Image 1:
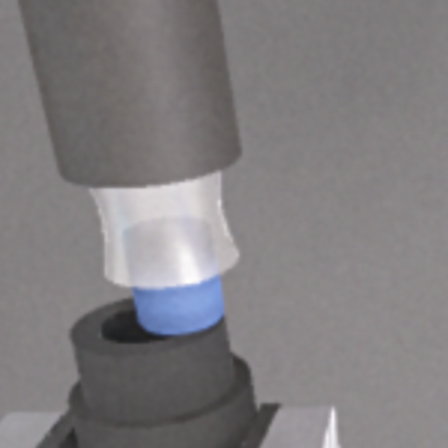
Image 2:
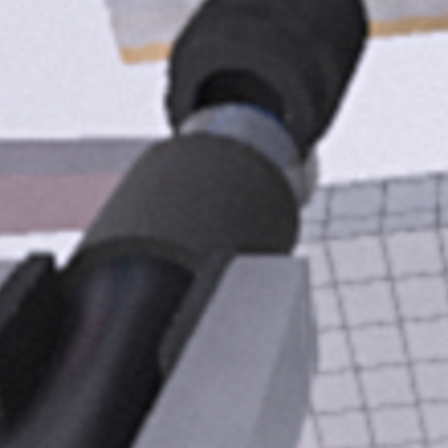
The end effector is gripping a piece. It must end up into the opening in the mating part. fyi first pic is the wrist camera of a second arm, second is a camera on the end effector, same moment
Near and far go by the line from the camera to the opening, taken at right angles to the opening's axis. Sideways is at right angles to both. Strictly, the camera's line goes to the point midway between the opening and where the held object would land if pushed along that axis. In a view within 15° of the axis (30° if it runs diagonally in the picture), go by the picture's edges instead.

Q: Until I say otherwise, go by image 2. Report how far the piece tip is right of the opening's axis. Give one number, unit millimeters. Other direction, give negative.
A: 2.3
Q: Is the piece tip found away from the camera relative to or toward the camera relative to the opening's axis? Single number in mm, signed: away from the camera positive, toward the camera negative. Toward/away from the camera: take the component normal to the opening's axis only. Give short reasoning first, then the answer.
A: Image 2: tip at [250, 142], opening at [238, 111]
Image 1: tip at [182, 317], opening at [148, 322]
Let g be the gap along the axis, d the offset away from image 2's camera, and s the offset to the right in image 2
s ≈ 2.3 mm
In image 2 it looks 1.9 mm out along the axis: 0.45 g + 0.89 d - 0.01 s = 1.9
In image 1 it looks 0.0 mm out along the axis: 0.92 g - 0.32 d + 0.23 s = 0.0
Solving: g = 0.2 mm, d = 2.1 mm
Answer: 2.1
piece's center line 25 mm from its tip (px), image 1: [128, 41]
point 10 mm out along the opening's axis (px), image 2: [211, 156]
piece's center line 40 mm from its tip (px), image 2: [126, 368]
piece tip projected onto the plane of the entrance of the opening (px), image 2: [250, 141]
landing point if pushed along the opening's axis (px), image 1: [183, 318]
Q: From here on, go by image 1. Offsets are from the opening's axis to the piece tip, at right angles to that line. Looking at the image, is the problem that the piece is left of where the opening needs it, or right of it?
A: It's right of it.
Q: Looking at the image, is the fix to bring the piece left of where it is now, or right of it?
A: The fix is to bring it left.
